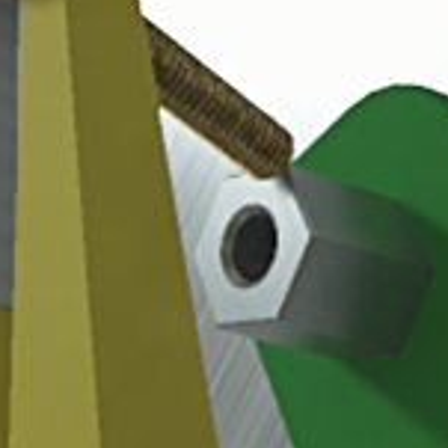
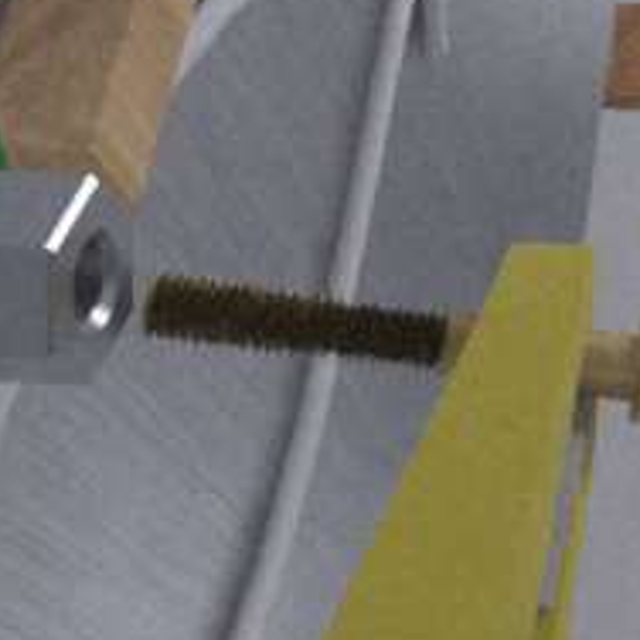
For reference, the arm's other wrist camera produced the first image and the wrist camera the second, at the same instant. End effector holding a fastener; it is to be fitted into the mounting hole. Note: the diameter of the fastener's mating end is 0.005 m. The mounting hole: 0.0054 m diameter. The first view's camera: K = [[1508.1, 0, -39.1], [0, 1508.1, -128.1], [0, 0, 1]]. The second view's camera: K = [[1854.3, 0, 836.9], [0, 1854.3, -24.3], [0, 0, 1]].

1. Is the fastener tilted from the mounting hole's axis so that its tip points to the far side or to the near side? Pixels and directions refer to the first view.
Far side

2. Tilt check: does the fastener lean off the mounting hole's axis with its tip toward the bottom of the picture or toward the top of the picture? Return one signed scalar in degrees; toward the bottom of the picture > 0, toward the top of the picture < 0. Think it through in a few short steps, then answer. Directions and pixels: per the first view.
Tip at (271, 154)
10 mm back along its center line: (191, 92)
If it were straight, that would be at (173, 122)
The difference has a component of 34.0 px toward the top of the picture
At about 13.3 px/mm, that's 34.0 / 13.3 = 2.6 mm
Its rear end leans asin(2.6 / 10) = 15° that way, so its tip points toward the bottom of the picture
Answer: +15

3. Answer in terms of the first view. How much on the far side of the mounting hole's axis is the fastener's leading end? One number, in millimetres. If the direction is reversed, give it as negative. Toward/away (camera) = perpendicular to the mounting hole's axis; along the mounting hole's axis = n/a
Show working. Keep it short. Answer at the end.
The first view: tip at (271, 154), mounting hole at (248, 245)
The second view: tip at (149, 302), mounting hole at (96, 281)
Let g be the gap along the axis, d the offset away from the first view's camera, and s the offset downward in the first view
s ≈ -7.2 mm
In the first view it looks 0.0 mm out along the axis: 0.76 g + 0.65 d + 0.03 s = 0.0
In the second view it looks 1.3 mm across the axis (down is positive): -1.0 d - 0.09 s = 1.3
Solving: g = 0.8 mm, d = -0.7 mm
Answer: -0.7
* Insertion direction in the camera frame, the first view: [0.83, 0.33, 0.44]
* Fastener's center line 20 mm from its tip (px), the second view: (439, 341)
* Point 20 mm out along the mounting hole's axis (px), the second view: (396, 294)
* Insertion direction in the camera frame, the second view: [-1.00, -0.04, 0.05]
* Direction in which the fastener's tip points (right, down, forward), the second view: [-0.97, -0.17, -0.18]
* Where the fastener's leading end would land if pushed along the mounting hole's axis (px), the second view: (138, 302)
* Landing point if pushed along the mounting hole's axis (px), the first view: (278, 157)
